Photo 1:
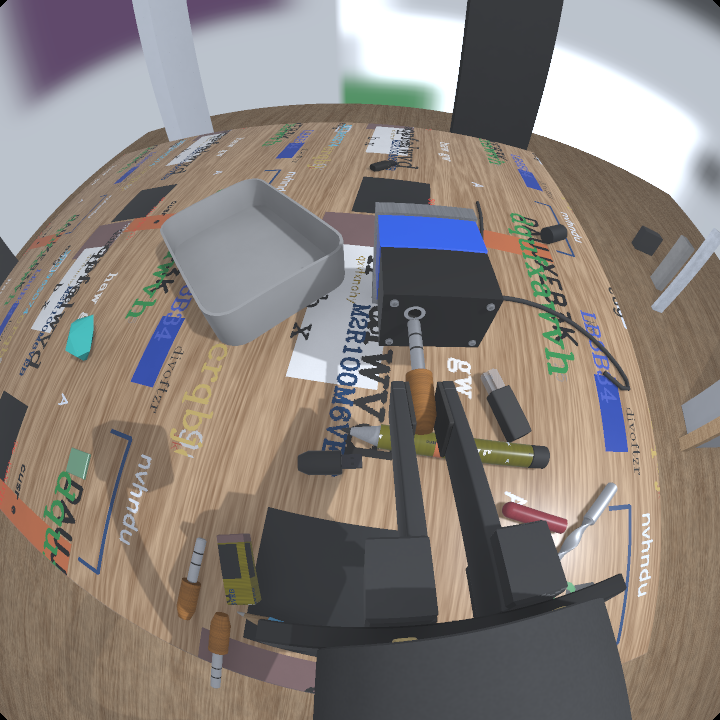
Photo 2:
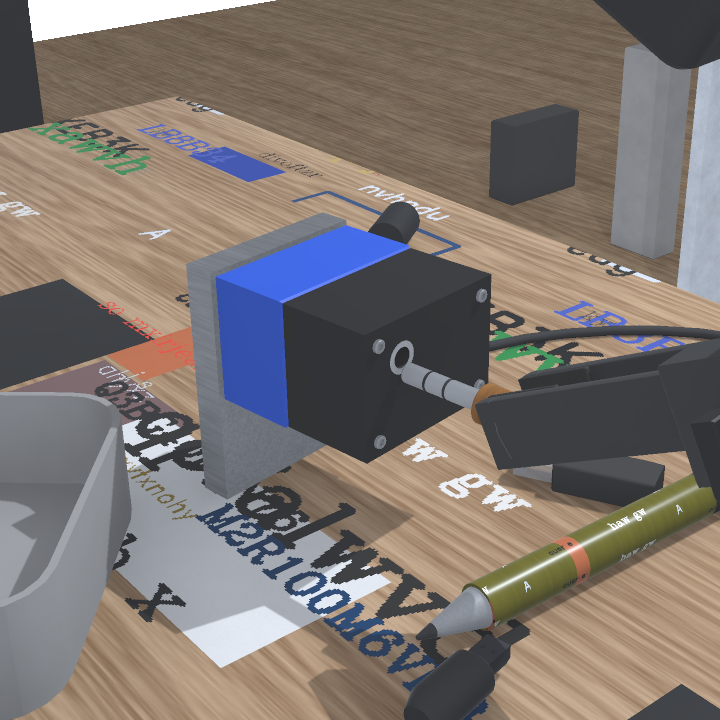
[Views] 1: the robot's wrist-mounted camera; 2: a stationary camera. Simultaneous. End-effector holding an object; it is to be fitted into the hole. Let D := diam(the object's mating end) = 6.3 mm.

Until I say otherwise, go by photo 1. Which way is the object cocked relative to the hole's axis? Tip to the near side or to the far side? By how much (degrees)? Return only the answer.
0°

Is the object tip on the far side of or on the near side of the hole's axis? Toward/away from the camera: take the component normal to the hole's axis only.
Far side

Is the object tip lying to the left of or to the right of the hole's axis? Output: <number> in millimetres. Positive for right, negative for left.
-1.0
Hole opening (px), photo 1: (414, 313)
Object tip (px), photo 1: (413, 321)
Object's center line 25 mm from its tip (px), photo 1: (418, 365)
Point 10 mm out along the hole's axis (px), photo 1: (416, 330)
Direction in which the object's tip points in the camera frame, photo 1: [0.01, -0.87, 0.50]
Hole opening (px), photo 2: (401, 357)
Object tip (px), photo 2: (406, 372)
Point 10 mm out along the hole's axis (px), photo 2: (427, 367)
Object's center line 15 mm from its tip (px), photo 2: (444, 387)
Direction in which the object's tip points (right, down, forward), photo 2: [-0.73, -0.30, 0.62]
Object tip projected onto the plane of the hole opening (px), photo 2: (401, 370)
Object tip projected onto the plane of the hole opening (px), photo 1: (413, 318)
